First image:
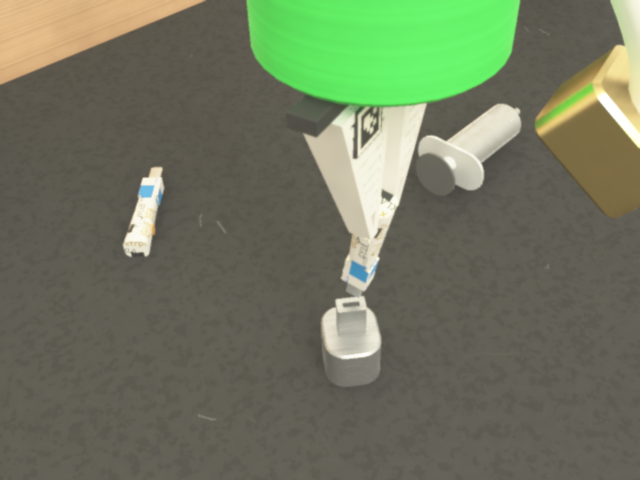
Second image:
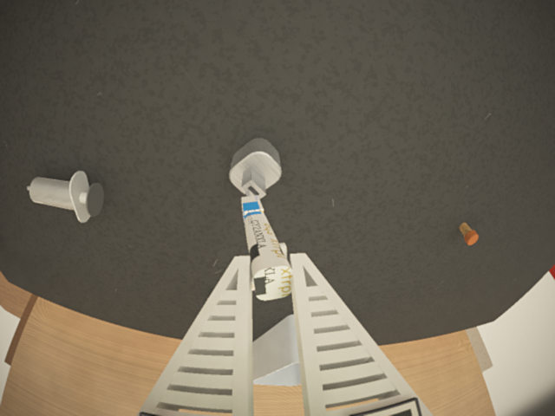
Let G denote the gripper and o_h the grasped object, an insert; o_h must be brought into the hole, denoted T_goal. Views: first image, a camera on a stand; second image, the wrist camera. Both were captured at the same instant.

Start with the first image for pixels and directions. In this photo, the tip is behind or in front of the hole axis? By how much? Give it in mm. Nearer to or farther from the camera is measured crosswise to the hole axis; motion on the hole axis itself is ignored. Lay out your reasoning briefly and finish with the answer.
The first image: tip at [353, 293], hole at [351, 304]
The second image: tip at [247, 196], hole at [253, 191]
Let g be the gap along the axis, d the offset away from the first image's camera, and s the offset to the right in the first image
s ≈ 0.9 mm
In the first image it looks 5.0 mm out along the axis: 0.67 g + 0.75 d = 5.0
In the second image it looks -3.3 mm across the axis (right is positive): -0.83 d - 0.56 s = -3.3
Solving: g = 3.7 mm, d = 3.4 mm
Answer: 3.4 mm behind
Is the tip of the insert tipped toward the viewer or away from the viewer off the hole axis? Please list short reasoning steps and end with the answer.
If it were straight, the insert would be seen about 43° from end-on
It's seen about 29° from end-on
Its rear end leans 43 - 29 = 14° toward the viewer, so its tip points away from the viewer
Answer: away
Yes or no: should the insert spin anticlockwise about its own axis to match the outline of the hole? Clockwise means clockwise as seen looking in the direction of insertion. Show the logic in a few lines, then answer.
Across its tip, its midline runs from [346, 289] to [359, 297]
Matched to the hole, that would run from [345, 293] to [360, 292]
So it's rolled about 38° clockwise
Answer: yes
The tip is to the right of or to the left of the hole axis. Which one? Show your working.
Tip at [353, 293], hole at [351, 304]
Gap along the axis ≈ 3.8 mm
Pushed straight in, it lands at [353, 298]
Its miss has a component of 2.0 px to the right
Scale that way ≈ 2.2 px/mm
Offset = 2.0 / 2.2 = 0.9 mm
Answer: right
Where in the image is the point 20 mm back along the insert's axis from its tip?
[359, 271]
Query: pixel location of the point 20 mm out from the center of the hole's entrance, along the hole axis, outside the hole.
[351, 273]
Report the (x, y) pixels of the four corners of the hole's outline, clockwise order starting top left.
[341, 303], [359, 301], [360, 305], [342, 307]
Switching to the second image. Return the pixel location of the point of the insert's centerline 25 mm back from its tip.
[253, 215]
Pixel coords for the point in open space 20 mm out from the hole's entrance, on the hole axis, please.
[252, 213]
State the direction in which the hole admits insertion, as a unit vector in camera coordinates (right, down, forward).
[-0.06, -0.62, 0.78]
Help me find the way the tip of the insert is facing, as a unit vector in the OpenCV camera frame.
[-0.22, -0.41, 0.88]
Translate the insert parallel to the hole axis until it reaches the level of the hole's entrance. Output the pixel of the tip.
[247, 192]
